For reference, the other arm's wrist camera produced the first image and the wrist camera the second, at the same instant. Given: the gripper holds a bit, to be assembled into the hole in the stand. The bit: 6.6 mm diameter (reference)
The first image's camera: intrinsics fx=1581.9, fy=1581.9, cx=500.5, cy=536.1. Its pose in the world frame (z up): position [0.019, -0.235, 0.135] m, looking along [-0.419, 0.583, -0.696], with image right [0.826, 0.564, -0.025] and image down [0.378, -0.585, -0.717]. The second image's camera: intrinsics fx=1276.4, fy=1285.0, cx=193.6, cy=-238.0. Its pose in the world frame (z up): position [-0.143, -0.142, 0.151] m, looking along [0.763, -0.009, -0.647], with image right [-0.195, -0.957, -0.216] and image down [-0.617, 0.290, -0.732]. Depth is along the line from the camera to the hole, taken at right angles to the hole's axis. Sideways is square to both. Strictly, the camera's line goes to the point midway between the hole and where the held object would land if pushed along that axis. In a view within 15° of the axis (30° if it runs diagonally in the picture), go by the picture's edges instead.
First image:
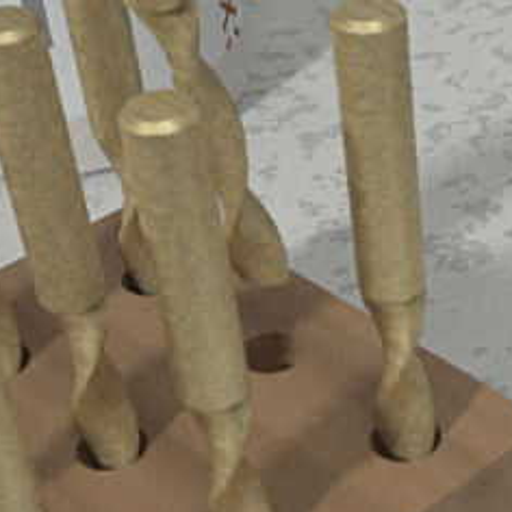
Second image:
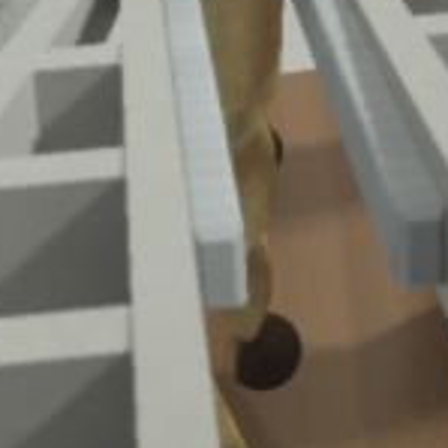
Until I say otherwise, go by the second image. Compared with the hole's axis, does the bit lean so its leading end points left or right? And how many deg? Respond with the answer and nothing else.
11 degrees left

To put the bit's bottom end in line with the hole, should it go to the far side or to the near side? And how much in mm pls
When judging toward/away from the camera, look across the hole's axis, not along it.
0.1 mm to the far side
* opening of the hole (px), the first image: [271, 352]
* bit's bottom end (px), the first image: [263, 275]
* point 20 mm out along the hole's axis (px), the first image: [247, 198]
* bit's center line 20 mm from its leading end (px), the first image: [208, 128]
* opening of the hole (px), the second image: [263, 350]
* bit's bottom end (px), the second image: [236, 309]
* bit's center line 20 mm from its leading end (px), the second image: [236, 189]
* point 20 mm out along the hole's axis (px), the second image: [222, 251]
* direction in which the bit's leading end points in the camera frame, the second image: [0.02, 0.76, 0.64]
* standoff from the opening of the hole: 9.9 mm
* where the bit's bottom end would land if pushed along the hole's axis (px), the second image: [256, 355]
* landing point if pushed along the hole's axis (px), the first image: [274, 348]
